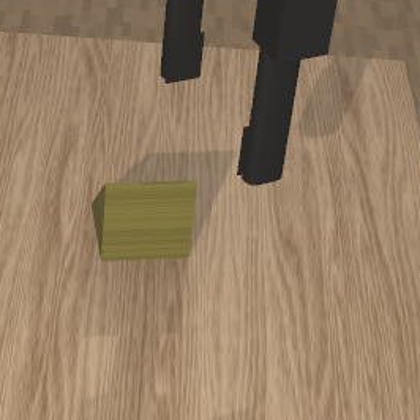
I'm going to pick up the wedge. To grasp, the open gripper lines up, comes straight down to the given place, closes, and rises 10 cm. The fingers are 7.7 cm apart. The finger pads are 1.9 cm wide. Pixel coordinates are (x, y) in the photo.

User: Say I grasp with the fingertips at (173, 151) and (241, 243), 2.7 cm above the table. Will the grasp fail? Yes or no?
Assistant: Yes
